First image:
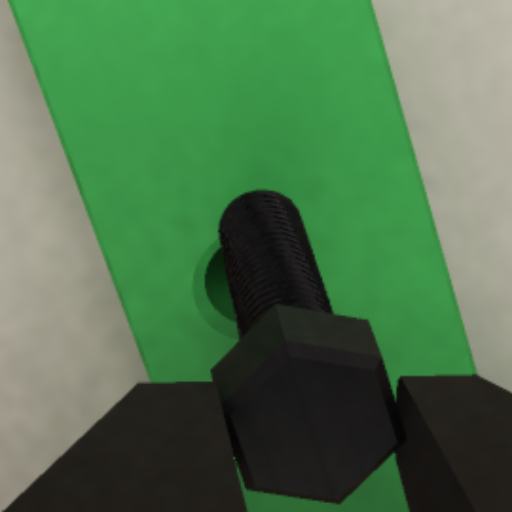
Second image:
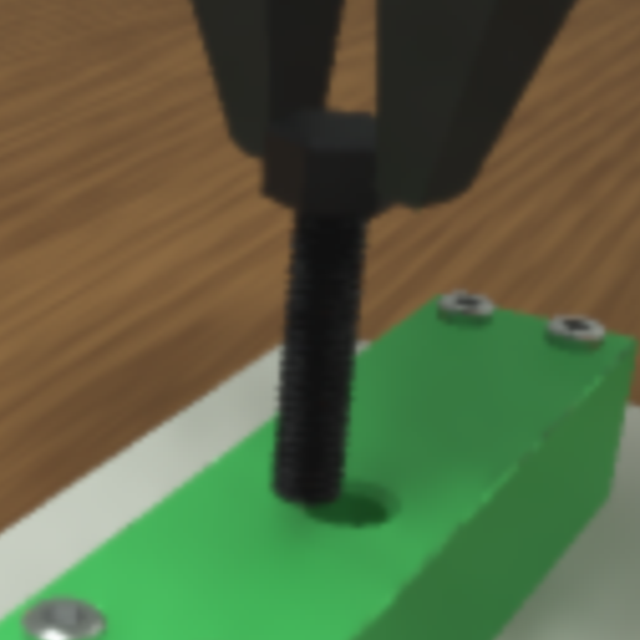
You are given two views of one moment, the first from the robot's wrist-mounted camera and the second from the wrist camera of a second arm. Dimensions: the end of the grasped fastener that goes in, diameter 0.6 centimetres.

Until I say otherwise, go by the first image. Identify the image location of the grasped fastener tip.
(259, 227)
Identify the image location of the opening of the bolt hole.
(255, 284)
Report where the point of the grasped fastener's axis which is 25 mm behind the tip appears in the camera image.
(304, 390)
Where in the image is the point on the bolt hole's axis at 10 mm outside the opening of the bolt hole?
(270, 344)
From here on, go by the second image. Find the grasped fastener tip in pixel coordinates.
(306, 491)
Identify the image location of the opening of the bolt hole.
(347, 502)
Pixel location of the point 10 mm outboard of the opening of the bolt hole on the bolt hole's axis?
(359, 391)
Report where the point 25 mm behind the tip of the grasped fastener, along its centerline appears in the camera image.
(333, 187)
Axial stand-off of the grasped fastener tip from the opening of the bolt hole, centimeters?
0.26 cm
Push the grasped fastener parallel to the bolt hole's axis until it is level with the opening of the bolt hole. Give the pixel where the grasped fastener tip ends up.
(303, 520)
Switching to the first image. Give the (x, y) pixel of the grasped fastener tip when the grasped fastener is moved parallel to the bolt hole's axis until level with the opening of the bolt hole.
(256, 214)
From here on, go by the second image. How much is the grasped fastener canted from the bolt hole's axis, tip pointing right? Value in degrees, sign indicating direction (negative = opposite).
0
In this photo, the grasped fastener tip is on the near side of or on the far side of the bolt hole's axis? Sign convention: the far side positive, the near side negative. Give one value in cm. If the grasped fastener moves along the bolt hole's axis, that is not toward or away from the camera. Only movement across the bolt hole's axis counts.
-0.42
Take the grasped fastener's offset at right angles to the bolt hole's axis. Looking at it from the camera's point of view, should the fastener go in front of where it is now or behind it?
behind
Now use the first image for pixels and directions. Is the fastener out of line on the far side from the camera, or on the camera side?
On the camera side, 5.3 mm.
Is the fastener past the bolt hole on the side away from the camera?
No
